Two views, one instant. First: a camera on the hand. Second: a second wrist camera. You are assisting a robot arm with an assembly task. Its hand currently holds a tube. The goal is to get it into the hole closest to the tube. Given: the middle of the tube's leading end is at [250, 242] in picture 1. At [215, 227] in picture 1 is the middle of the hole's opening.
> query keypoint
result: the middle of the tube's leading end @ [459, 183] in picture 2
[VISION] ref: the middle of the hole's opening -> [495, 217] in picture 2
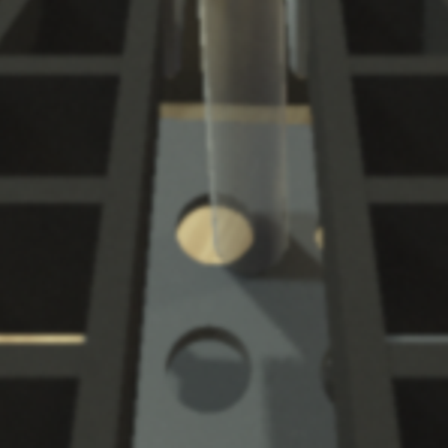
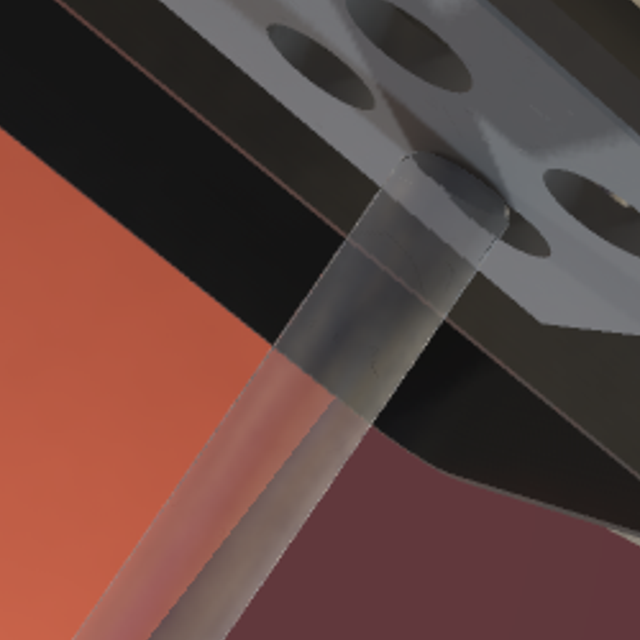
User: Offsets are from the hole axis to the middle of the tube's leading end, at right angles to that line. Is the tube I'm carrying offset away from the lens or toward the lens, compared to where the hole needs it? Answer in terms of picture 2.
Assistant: It's offset toward the lens.
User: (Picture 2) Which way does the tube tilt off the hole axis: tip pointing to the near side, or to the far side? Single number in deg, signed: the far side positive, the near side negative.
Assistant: -1
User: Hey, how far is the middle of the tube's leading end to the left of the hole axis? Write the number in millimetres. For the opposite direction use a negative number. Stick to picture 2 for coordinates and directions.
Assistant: 5
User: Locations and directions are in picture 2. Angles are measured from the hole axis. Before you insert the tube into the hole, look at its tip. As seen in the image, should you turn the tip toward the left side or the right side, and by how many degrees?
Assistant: The right side, 3 degrees
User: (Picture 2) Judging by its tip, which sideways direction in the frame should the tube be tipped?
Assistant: Right
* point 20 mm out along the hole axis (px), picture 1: [218, 140]
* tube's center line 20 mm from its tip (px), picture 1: [247, 153]
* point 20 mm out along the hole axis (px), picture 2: [366, 383]
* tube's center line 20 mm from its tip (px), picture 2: [338, 361]
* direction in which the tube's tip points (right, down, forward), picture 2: [0.56, -0.83, -0.03]
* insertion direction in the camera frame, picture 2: [0.61, -0.79, -0.02]
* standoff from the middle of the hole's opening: 0 mm
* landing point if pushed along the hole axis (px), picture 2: [463, 179]
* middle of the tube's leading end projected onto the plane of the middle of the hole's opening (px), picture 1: [250, 244]
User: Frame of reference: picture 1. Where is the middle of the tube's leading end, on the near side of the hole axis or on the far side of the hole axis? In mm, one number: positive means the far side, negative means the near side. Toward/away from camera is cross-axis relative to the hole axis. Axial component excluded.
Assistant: -3
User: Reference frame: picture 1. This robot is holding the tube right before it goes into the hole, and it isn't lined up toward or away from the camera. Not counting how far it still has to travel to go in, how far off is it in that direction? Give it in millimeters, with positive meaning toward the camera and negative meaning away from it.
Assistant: +3 mm
